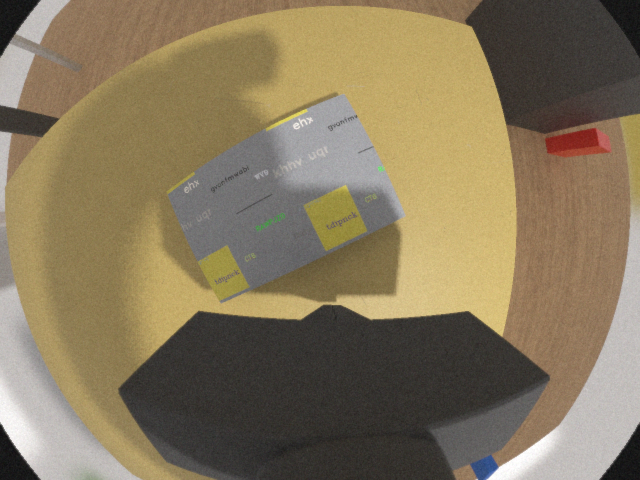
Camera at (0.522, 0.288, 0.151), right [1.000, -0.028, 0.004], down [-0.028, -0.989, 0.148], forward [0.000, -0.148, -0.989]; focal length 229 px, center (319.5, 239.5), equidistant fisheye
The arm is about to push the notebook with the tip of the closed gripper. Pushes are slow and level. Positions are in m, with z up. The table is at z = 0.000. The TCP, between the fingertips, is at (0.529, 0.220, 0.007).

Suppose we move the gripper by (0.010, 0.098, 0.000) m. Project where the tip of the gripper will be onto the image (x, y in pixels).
(344, 158)

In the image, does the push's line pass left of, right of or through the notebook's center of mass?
Right of it

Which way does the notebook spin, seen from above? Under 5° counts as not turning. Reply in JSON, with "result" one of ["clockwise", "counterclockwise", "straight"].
{"result": "counterclockwise"}

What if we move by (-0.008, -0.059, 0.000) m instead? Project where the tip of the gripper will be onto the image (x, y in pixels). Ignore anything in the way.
(322, 372)

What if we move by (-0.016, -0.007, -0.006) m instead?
(309, 313)
